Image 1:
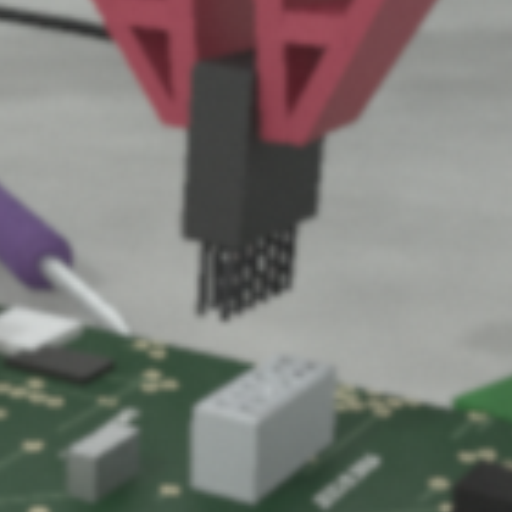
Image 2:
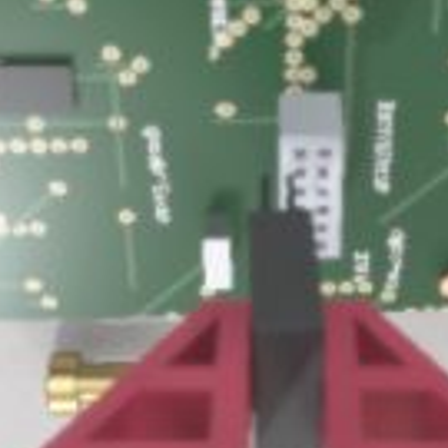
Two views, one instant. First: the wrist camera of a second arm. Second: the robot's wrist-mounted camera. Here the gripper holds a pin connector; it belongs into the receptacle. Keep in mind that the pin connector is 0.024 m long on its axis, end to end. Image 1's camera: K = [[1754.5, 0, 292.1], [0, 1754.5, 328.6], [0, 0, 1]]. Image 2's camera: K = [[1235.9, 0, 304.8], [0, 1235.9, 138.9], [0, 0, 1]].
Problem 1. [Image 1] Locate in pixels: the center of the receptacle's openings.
(267, 383)
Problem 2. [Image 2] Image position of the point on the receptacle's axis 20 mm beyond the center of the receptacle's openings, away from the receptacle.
(320, 334)
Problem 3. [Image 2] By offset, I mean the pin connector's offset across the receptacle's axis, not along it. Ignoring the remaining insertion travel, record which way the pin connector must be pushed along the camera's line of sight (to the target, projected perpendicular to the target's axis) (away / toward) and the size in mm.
Away, 2.3 mm
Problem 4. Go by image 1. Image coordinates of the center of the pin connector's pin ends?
(245, 302)
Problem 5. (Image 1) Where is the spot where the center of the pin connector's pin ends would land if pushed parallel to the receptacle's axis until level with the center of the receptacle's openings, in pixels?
(242, 368)
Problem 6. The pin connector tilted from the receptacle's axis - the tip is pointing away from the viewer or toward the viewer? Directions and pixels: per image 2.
Away
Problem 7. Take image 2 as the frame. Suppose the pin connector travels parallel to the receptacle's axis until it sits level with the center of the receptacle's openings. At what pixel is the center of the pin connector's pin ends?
(275, 186)
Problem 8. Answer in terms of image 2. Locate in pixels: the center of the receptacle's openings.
(311, 201)
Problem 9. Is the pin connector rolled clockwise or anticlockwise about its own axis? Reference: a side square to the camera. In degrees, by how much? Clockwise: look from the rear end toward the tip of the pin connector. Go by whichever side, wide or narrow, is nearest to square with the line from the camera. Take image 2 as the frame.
Clockwise, 3°
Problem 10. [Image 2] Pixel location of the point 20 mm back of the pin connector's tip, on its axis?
(286, 367)
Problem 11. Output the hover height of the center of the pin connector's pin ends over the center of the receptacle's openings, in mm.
6.8 mm
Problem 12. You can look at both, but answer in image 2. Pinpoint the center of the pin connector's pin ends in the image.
(277, 228)
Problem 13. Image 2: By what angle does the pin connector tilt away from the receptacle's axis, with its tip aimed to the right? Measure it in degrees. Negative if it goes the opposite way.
-1
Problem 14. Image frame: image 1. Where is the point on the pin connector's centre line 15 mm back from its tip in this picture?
(257, 148)
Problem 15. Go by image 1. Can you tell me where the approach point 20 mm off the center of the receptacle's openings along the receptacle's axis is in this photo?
(276, 180)
